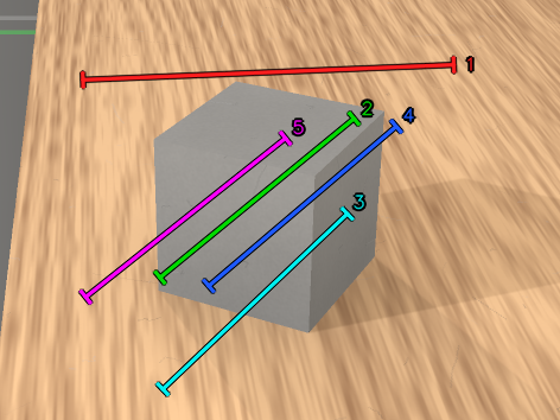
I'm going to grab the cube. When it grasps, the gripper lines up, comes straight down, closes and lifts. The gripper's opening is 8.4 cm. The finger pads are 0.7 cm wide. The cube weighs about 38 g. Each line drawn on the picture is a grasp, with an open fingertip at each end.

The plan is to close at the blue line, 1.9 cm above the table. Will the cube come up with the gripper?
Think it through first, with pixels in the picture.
Open fingertips: (208, 285) and (396, 126)
Way in: clear.
The fingers overlap it by 1.6 cm from their tips.
Width at the pads: 3.4 cm
Once gripped, the pads press on it head-on.
Weight: about 38 g
Center of mass: (270, 201), 0.9 cm horizontally from the middle of where it's gripped
The pads can hold that.
Answer: Yes
